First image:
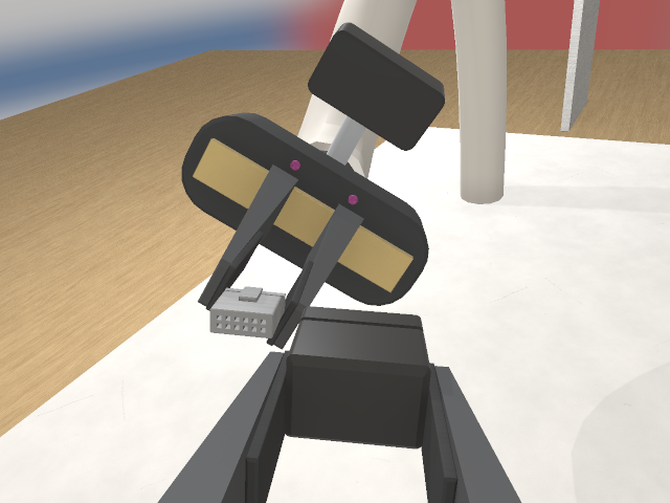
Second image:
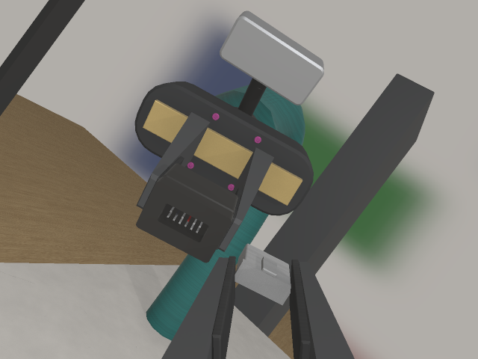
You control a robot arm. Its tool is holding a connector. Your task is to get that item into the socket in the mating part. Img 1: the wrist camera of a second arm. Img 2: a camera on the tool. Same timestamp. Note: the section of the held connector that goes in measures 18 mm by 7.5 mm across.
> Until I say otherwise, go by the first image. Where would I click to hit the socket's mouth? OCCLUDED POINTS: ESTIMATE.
(359, 346)
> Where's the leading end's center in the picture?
(241, 323)
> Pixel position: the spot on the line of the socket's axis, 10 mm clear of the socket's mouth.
(360, 330)
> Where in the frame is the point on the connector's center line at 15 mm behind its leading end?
(253, 303)
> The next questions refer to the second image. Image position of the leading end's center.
(263, 261)
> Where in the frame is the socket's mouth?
(183, 223)
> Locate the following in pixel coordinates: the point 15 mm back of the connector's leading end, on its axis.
(262, 282)
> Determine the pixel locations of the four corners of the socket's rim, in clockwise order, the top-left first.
(165, 202), (209, 226), (200, 243), (156, 220)
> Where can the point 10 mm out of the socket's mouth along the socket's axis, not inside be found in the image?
(176, 234)
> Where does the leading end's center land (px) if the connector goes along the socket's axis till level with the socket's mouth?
(263, 258)
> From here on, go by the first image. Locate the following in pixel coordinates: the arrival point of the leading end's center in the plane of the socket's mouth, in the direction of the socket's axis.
(239, 327)
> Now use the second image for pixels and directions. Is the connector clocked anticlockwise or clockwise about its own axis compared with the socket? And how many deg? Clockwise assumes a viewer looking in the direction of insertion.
anticlockwise, 1°
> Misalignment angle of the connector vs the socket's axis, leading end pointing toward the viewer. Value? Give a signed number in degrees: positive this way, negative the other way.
0
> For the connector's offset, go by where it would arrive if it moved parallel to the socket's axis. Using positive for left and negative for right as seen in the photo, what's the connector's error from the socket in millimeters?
-33.2 mm
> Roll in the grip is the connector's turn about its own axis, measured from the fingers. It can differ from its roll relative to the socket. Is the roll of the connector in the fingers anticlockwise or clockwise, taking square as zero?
clockwise
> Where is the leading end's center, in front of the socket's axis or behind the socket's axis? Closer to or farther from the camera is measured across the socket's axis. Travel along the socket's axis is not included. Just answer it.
behind
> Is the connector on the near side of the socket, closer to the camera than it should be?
No
